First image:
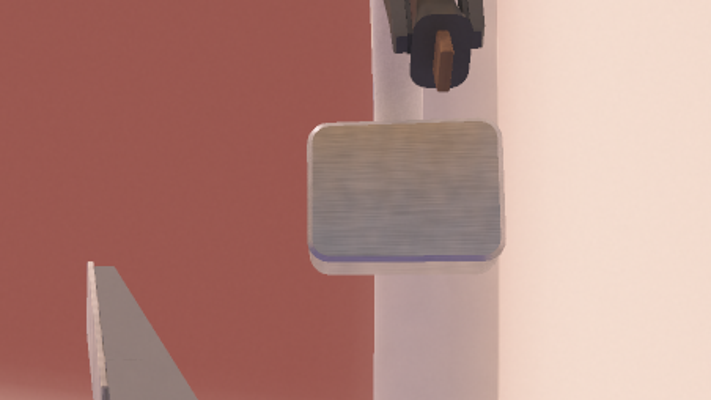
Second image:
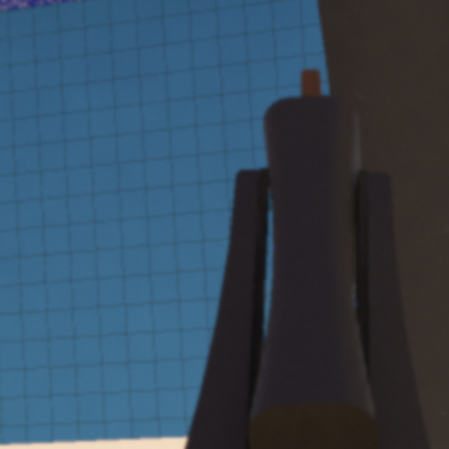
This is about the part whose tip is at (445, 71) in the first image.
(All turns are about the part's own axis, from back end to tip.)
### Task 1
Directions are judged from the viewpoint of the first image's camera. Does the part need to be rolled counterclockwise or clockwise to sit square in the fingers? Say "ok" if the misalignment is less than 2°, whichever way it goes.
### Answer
Counterclockwise

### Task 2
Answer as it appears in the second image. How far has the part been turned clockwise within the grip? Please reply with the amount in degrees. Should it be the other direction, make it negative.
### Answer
-4

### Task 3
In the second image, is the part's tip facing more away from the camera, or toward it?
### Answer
Away
